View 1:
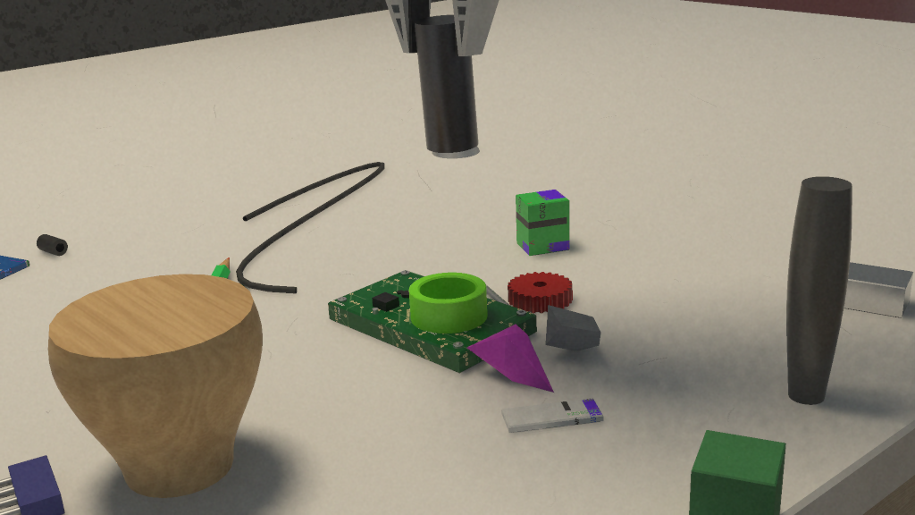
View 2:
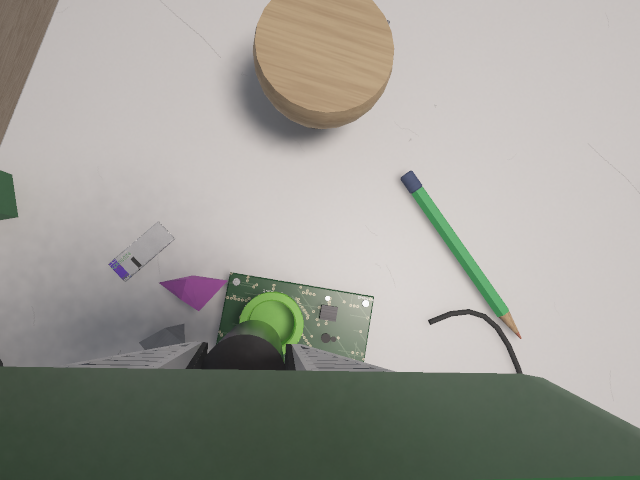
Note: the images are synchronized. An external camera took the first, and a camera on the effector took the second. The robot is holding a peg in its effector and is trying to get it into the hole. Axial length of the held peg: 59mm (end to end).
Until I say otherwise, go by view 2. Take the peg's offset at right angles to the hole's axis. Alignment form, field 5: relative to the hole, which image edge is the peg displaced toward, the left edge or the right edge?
Left edge
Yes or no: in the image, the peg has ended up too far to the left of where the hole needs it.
Yes
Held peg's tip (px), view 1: x=452, y=145
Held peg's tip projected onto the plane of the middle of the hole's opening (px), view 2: x=261, y=327
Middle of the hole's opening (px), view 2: x=271, y=324
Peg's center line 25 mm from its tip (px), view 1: x=448, y=93
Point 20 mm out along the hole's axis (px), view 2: x=270, y=328
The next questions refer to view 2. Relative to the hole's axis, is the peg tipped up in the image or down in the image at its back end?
Up
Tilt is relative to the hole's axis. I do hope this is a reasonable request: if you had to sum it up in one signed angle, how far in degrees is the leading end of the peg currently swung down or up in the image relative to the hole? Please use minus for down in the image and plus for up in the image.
-1.9°
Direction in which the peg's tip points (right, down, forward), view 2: [-0.14, 0.13, 0.98]
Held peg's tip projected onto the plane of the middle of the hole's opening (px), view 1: x=459, y=288
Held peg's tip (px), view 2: x=252, y=349
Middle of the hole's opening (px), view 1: x=447, y=287
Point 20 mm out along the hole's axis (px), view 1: x=445, y=250
